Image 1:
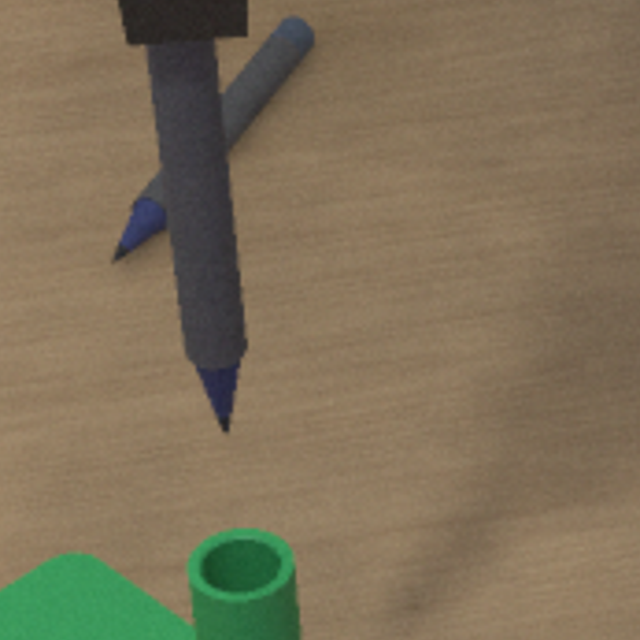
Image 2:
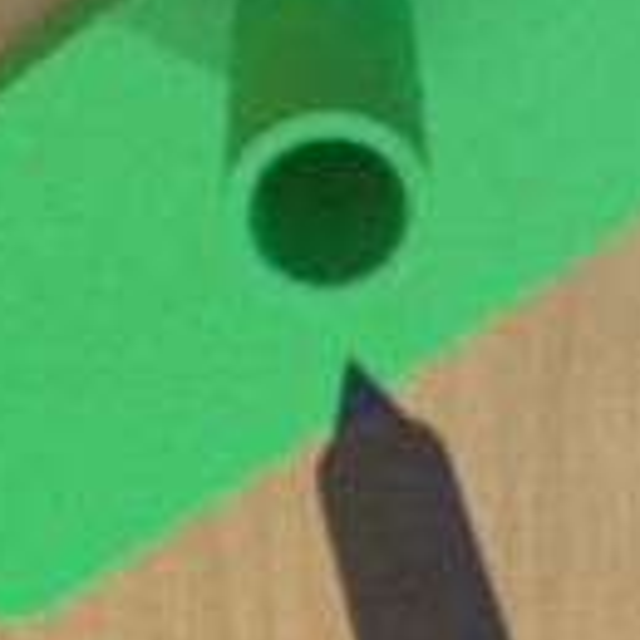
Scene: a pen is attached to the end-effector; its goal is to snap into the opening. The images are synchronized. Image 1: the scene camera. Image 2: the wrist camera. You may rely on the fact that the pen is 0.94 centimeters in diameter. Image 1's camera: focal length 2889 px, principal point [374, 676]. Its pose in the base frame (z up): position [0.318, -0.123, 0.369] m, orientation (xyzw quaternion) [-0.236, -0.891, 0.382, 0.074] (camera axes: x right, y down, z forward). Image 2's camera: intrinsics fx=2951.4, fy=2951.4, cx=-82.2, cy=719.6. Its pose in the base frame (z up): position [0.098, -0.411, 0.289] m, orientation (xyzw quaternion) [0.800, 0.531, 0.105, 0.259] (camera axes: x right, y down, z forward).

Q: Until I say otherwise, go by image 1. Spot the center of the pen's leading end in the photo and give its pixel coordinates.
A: [225, 431]
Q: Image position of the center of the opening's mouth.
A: [240, 564]
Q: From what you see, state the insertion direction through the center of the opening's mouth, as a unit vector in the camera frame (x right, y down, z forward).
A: [0.05, 0.71, 0.70]
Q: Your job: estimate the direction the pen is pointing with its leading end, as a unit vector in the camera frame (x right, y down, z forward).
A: [0.04, 0.64, 0.77]
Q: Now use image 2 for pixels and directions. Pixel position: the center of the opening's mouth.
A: [327, 214]
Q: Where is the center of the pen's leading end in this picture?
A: [351, 363]
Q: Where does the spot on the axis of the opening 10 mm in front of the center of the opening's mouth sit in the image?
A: [329, 262]
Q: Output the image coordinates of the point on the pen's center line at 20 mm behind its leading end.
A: [387, 489]
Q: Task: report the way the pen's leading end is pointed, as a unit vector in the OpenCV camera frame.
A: [0.00, -0.53, 0.85]
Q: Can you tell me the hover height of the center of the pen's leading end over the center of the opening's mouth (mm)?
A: 28.3
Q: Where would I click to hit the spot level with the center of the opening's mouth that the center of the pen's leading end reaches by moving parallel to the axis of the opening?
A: [345, 215]
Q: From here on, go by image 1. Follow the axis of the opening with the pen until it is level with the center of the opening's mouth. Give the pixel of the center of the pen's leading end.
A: [240, 570]
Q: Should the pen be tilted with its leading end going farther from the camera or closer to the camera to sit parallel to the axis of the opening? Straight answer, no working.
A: closer
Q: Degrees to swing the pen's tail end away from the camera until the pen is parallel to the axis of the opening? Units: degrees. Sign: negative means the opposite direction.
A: 6
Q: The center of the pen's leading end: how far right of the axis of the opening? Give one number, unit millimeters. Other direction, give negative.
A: -0.1
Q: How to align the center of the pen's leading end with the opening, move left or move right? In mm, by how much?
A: 0.1 mm right
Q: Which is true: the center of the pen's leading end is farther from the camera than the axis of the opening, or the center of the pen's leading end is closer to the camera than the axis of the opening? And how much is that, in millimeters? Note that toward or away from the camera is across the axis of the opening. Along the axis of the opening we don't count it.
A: 1.4 mm closer
